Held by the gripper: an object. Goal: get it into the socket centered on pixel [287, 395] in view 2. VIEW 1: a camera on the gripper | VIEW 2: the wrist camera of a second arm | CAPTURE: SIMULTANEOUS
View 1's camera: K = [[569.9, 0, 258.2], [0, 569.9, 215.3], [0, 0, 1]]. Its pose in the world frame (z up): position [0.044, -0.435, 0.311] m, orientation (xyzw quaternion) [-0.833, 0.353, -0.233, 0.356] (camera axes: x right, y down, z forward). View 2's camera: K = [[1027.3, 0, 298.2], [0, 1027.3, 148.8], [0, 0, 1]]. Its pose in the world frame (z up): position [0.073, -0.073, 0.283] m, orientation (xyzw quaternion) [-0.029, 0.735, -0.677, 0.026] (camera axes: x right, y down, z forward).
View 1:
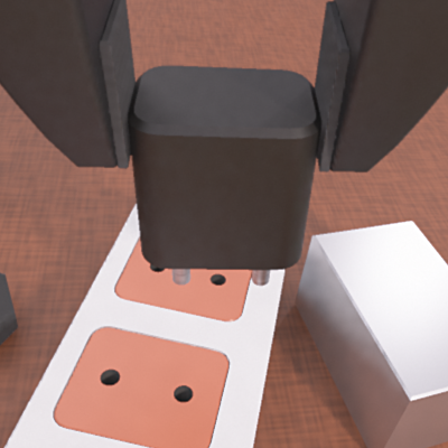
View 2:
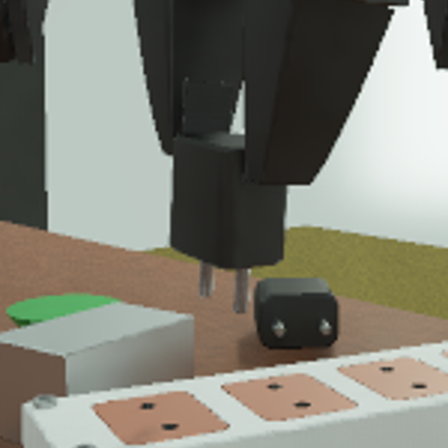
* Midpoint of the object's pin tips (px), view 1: [221, 280]
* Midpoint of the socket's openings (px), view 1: [146, 385]
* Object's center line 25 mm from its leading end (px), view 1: [223, 200]
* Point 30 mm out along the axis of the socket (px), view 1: [148, 307]
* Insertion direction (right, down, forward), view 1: [-0.14, 0.76, 0.64]
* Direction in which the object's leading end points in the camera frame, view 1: [-0.06, 0.75, 0.66]
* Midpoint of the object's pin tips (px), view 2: [222, 304]
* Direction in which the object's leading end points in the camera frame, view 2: [-0.06, 0.99, 0.13]
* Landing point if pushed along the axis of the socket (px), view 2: [223, 390]
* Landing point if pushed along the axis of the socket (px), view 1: [211, 347]
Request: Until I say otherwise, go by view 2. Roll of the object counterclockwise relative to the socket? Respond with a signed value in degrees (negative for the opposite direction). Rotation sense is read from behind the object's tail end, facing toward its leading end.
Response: 11.7
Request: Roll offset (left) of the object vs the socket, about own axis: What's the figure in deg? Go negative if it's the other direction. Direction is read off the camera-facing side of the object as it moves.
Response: -11.7
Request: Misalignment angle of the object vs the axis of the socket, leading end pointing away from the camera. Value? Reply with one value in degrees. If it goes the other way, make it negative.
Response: 3.0
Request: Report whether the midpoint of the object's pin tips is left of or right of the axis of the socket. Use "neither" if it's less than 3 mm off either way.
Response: Left
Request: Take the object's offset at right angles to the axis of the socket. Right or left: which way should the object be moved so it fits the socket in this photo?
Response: right
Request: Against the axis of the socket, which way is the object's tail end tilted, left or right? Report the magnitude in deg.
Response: 3.3° right
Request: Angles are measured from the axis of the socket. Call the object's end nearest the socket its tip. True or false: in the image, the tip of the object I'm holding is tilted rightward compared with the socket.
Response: False
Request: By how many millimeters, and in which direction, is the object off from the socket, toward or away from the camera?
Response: 5.7 mm away from the camera
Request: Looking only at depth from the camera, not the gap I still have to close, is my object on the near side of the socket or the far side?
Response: It's on the far side.
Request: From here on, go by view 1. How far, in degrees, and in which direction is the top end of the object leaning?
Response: 4.4° to the left
